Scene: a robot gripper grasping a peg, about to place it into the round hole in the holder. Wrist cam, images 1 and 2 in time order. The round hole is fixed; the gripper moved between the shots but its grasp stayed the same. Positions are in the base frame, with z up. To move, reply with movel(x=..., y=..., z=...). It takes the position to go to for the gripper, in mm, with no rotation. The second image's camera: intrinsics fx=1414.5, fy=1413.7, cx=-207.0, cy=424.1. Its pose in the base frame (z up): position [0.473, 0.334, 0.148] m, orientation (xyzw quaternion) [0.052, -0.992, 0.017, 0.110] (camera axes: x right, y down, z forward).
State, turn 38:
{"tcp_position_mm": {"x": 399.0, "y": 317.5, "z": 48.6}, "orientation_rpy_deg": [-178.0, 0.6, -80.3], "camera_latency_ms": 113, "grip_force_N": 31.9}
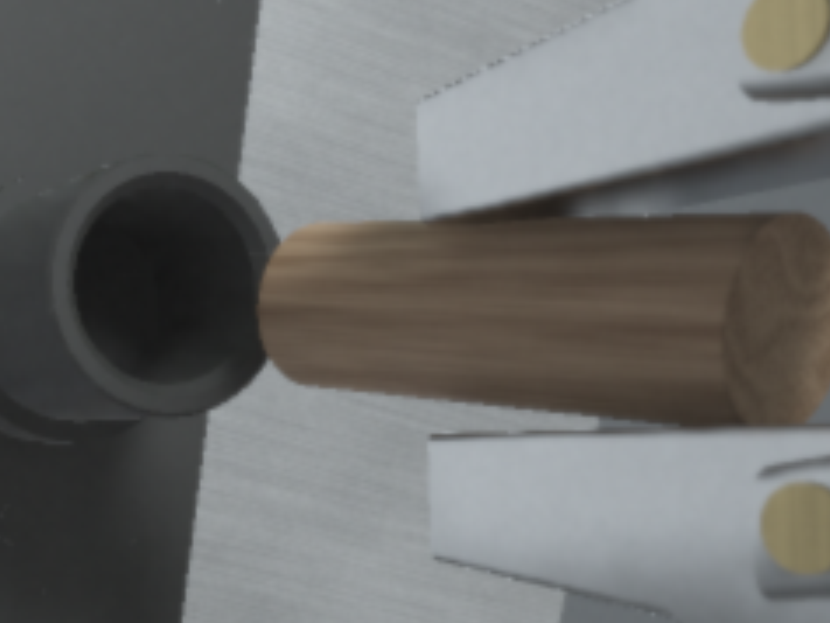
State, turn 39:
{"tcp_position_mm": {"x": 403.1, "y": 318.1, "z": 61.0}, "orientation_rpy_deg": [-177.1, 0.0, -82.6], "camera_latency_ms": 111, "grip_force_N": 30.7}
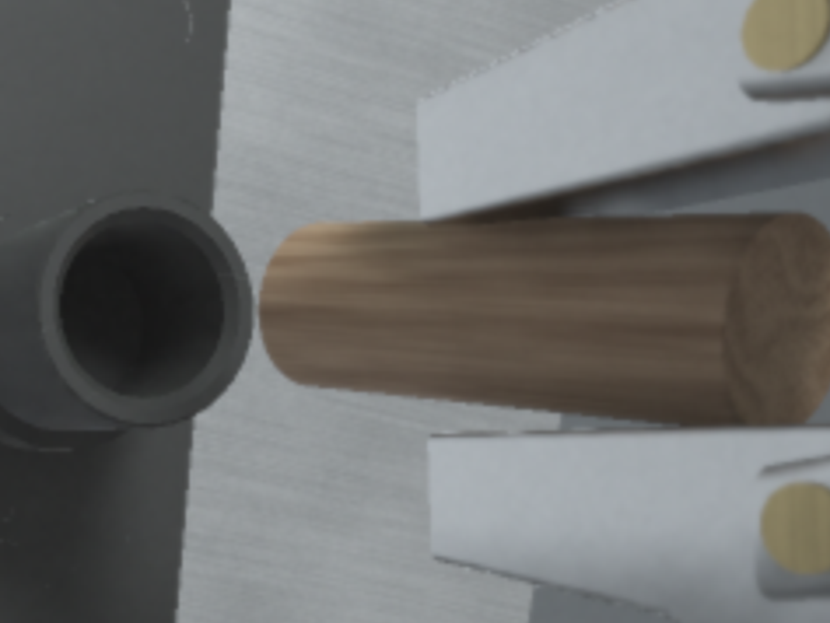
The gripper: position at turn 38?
{"x": 399.0, "y": 317.5, "z": 48.6}
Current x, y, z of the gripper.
{"x": 403.1, "y": 318.1, "z": 61.0}
